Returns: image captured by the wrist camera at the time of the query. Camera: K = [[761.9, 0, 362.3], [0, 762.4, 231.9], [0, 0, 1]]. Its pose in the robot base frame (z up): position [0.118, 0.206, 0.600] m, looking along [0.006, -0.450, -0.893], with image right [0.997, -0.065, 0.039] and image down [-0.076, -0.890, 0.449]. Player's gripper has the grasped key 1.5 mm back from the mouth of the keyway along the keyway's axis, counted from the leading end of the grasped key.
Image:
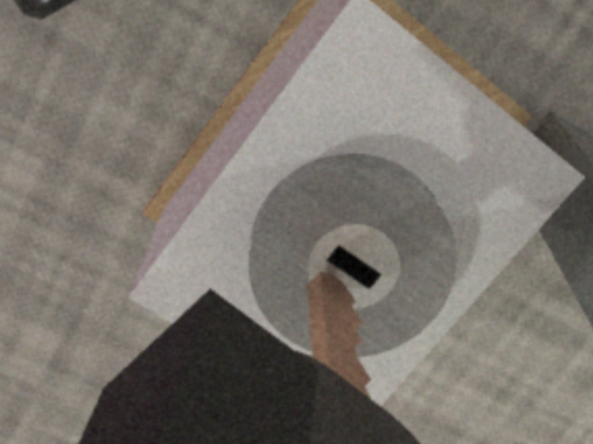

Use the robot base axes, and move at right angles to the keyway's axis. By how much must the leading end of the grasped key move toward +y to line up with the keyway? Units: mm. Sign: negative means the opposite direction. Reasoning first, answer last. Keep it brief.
Move to the right ≈ 3.8 mm, along [0.99, 0.09, -0.08]
Move away from the viewer ≈ -1.4 mm, along [0.09, -0.99, 0.07]
y: 3.8 × 0.09 + -1.4 × -0.99 = 1.7 mm
Final answer: 1.7
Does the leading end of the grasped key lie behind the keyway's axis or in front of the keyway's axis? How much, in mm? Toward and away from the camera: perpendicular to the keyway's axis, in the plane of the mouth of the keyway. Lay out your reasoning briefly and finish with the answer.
Leading end at (331, 284), keyway at (354, 267)
Gap along the axis ≈ 1.5 mm
Pushed straight in, it lands at (331, 280)
Its miss has a component of 8.4 px away from the viewer
Scale that way ≈ 5.98 px/mm
Offset = 8.4 / 5.98 = 1.4 mm
Final answer: behind, 1.4 mm
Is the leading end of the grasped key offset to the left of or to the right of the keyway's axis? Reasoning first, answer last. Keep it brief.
Leading end at (331, 284), keyway at (354, 267)
Gap along the axis ≈ 1.5 mm
Pushed straight in, it lands at (331, 280)
Its miss has a component of 25.0 px to the left
Scale that way ≈ 6.62 px/mm
Offset = 25.0 / 6.62 = 3.8 mm
Final answer: left
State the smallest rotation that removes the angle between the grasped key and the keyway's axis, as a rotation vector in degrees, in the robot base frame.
[-2, 0, 0]
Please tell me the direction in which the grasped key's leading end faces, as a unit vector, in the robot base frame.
[-0.07, -0.05, -1.00]
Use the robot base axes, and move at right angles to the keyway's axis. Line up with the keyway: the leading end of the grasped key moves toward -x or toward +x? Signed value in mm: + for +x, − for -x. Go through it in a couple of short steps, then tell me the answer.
Move to the right ≈ 3.8 mm, along [0.99, 0.09, -0.08]
Move away from the viewer ≈ -1.4 mm, along [0.09, -0.99, 0.07]
x: 3.8 × 0.99 + -1.4 × 0.09 = 3.6 mm
Final answer: 3.6
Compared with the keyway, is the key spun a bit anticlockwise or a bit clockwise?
clockwise
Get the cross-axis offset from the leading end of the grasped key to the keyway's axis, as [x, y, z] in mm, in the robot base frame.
[3.6, 1.7, -0.4]
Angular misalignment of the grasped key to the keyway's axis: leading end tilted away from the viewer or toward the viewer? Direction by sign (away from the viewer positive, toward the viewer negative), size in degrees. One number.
-2
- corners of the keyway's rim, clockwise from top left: (338, 244), (382, 274), (369, 289), (325, 260)
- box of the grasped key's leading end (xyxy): [320, 273, 343, 295]
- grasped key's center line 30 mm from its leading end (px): (348, 405)
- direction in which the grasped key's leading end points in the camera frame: [-0.10, -0.40, 0.91]
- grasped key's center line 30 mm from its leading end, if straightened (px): (349, 399)
